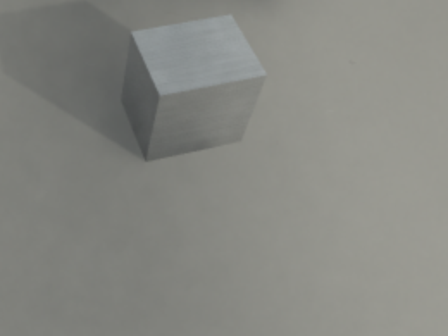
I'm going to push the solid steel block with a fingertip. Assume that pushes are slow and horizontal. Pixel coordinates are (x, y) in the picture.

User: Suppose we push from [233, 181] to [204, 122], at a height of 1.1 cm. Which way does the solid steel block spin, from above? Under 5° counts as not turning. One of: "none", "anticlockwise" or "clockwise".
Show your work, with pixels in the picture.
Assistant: In the picture, it goes mostly up.
The center of mass is at [188, 88]. Projected to the push's height, it's at [182, 109].
The push's line passes right of the center of mass.
Pushing up, right of the center of mass, turns it counterclockwise.
Answer: anticlockwise
